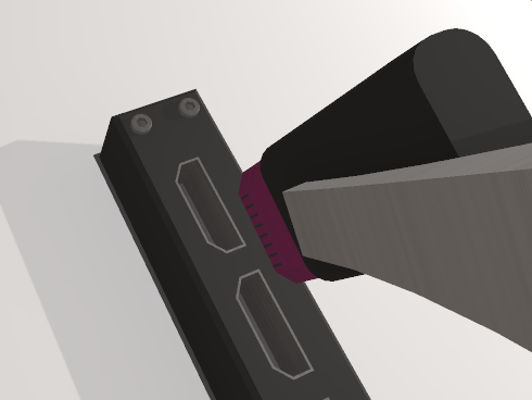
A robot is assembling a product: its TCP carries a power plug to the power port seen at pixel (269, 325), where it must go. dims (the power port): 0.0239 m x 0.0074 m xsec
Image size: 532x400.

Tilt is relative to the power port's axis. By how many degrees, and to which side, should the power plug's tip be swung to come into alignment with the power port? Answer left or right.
4 degrees, right
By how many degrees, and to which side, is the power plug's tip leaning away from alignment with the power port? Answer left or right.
4 degrees, left
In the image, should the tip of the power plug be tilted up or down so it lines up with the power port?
down
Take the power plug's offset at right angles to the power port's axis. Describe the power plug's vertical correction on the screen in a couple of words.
Move it down
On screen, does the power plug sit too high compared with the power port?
Yes
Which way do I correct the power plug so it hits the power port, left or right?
right
